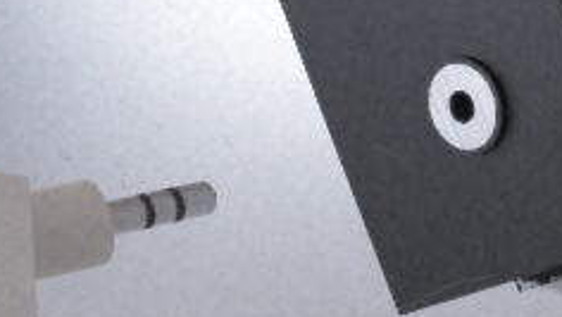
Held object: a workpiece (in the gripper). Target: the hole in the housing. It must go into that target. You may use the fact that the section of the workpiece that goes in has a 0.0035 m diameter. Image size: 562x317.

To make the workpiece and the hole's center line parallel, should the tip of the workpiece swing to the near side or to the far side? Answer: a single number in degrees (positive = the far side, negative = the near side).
1.7

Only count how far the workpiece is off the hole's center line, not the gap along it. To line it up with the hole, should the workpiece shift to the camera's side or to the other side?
the other side

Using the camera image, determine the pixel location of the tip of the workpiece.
(210, 196)

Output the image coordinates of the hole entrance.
(461, 106)

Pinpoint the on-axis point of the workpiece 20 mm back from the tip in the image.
(37, 234)

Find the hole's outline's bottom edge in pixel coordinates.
(466, 123)

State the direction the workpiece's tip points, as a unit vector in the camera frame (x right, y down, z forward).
[0.91, -0.15, 0.39]

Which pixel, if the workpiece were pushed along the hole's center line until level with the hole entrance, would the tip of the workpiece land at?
(477, 131)

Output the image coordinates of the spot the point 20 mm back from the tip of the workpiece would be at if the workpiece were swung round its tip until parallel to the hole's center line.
(40, 238)

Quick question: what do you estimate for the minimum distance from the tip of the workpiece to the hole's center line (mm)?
3.4 mm
